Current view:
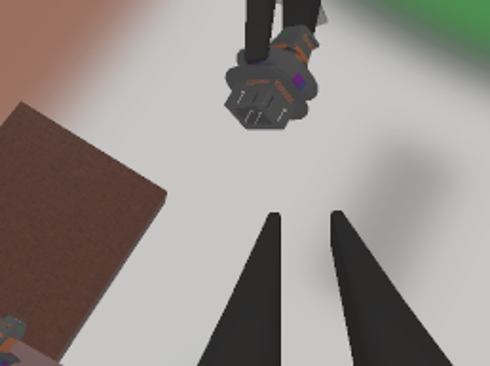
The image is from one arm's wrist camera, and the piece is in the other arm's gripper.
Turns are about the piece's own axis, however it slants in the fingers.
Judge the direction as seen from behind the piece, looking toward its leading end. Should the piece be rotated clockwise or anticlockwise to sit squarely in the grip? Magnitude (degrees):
10° anticlockwise
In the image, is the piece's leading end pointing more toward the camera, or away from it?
toward
